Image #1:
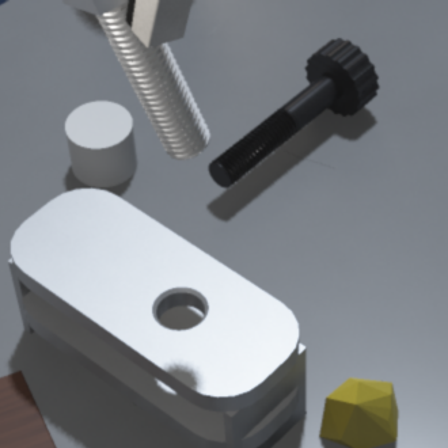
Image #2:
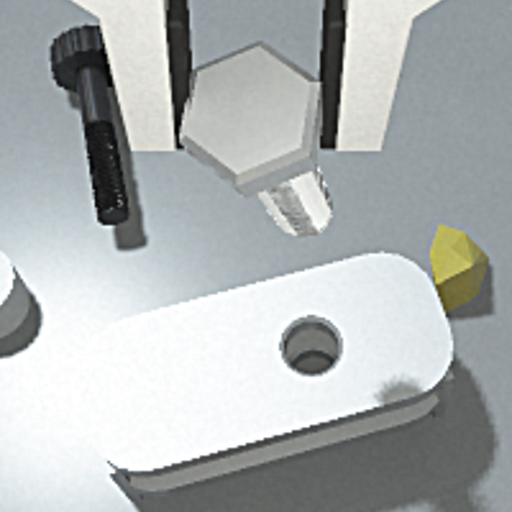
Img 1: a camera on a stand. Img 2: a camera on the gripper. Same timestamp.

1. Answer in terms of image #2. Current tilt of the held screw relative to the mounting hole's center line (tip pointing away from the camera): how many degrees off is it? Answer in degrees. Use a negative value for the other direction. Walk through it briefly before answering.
Tip at (303, 208)
50 mm back along its center line: (262, 135)
If it were straight, that would be at (291, 61)
The difference has a component of 65.7 px toward the camera
At about 5.43 px/mm, that's 65.7 / 5.43 = 12.1 mm
Its back end leans asin(12.1 / 50) = 14° that way, so its tip points away from the camera
Final answer: 14
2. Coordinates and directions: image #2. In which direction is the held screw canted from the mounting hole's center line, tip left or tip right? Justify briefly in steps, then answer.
Tip at (303, 208)
50 mm back along its center line: (262, 135)
If it were straight, that would be at (291, 61)
The difference has a component of 34.1 px left
At about 6.52 px/mm, that's 34.1 / 6.52 = 5.2 mm
Its back end leans asin(5.2 / 50) = 6° that way, so its tip points right
Final answer: right
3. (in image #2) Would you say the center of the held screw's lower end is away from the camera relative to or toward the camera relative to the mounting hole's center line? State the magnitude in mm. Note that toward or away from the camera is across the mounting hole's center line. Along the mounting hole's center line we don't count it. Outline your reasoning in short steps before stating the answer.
Image #2: tip at (303, 208), mounting hole at (311, 345)
Image #1: tip at (188, 142), mounting hole at (180, 308)
Let g be the gap along the axis, d the offset away from image #2's camera, and s the offset to the right in image #2
s ≈ 0.7 mm
In image #2 it looks 26.4 mm out along the axis: 0.34 g + 0.94 d = 26.4
In image #1 it looks 40.1 mm out along the axis: 0.64 g + 0.4 d - 0.66 s = 40.1
Solving: g = 59.2 mm, d = 6.7 mm
Final answer: away, 6.7 mm
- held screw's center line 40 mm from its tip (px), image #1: (130, 27)
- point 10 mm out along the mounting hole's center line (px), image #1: (177, 285)
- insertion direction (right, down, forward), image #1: [0.02, 0.59, 0.81]
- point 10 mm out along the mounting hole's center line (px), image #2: (310, 331)
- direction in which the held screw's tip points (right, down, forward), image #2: [0.17, 0.32, 0.93]
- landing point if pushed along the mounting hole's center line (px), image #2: (312, 318)
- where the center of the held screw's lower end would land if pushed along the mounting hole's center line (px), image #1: (202, 298)
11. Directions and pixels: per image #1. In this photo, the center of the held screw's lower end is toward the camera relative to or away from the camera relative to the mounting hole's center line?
away
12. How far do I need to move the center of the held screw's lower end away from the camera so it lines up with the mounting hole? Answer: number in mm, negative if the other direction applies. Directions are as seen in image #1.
-3.0
